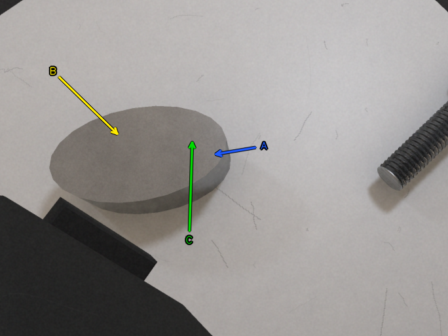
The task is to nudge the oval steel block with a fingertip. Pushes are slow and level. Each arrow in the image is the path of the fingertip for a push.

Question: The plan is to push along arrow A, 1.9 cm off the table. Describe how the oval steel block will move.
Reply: It slides along with almost no turn.
